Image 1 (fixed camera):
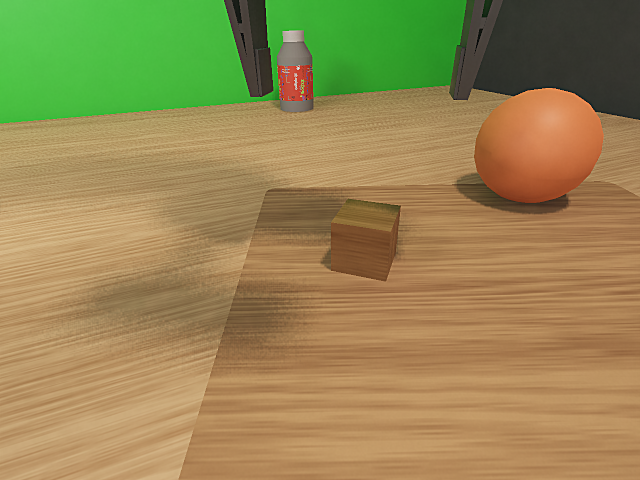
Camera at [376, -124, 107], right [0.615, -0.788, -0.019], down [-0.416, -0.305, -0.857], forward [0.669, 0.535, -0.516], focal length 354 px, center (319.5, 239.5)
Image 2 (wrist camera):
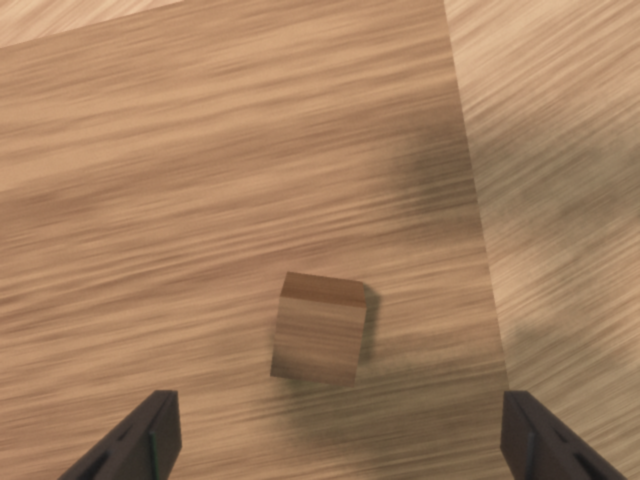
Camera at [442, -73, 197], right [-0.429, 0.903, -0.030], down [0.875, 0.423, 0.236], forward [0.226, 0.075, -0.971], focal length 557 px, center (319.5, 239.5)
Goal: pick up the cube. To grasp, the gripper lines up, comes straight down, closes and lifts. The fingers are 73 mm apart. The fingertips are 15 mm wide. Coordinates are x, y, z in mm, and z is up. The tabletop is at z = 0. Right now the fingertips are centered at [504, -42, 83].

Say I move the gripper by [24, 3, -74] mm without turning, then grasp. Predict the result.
It's held firmly, and lifts cleanly.

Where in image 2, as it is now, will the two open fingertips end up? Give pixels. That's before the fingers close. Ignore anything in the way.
[219, 363] and [418, 363]

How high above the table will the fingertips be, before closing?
9 mm
